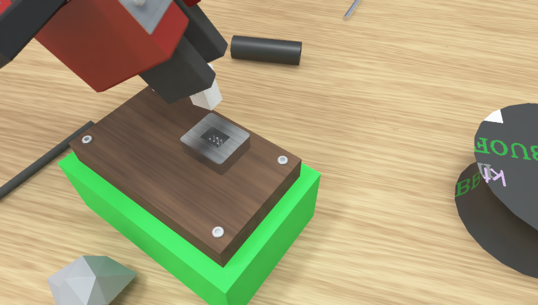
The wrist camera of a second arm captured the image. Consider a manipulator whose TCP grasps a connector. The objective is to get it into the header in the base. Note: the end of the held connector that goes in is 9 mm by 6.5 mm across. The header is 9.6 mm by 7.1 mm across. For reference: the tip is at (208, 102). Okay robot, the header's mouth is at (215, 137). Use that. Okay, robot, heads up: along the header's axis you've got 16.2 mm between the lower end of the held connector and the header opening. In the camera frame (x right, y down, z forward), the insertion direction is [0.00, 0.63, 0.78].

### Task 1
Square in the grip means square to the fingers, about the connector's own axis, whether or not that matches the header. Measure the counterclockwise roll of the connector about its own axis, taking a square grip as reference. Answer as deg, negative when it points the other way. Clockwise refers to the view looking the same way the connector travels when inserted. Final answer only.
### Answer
-23

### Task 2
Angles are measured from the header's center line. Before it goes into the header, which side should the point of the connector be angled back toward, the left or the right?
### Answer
It should be angled back toward the left.

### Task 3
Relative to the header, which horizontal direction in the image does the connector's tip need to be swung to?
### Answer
Left

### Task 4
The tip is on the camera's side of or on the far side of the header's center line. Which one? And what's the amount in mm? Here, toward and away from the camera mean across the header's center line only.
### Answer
3 mm to the far side

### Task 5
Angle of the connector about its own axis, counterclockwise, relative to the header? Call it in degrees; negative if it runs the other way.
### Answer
2

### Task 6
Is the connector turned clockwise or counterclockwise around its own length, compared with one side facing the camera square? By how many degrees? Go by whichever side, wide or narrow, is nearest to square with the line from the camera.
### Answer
36° counterclockwise

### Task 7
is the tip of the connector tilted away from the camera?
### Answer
no

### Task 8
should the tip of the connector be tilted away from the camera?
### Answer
yes

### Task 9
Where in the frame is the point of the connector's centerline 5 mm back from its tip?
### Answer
(203, 91)

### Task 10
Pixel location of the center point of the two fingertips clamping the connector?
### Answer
(199, 74)

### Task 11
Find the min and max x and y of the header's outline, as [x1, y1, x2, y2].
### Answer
[199, 126, 230, 148]

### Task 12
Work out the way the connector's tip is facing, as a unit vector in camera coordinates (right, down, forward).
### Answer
[0.20, 0.67, 0.71]

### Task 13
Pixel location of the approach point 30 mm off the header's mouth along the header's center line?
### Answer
(205, 77)

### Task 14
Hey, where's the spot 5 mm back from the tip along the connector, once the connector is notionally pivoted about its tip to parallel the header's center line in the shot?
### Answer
(206, 92)

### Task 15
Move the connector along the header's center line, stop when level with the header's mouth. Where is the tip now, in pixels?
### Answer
(213, 132)

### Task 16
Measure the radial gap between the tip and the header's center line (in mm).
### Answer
3

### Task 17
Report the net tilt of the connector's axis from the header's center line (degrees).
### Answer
12
